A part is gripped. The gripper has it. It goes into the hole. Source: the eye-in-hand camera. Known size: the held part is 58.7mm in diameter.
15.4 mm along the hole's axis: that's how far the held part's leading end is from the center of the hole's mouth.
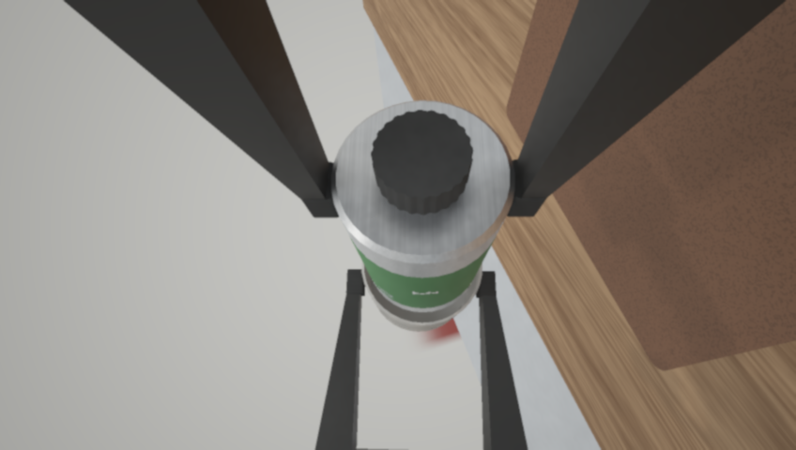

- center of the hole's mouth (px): [421, 263]
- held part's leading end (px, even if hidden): [422, 258]
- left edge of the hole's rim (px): [363, 263]
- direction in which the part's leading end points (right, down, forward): [0.06, 0.36, 0.93]
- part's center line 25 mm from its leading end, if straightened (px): [424, 246]
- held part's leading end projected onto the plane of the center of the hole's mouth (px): [421, 264]
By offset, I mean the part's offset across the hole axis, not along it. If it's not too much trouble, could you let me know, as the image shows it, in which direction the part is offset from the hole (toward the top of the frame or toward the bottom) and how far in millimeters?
Toward the bottom of the frame, 1 mm
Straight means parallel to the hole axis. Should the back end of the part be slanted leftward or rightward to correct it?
It should be slanted rightward.
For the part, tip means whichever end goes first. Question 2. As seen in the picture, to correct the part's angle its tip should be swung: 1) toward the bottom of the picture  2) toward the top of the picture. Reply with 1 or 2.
2
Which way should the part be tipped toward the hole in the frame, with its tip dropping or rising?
rising
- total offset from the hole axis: 1 mm
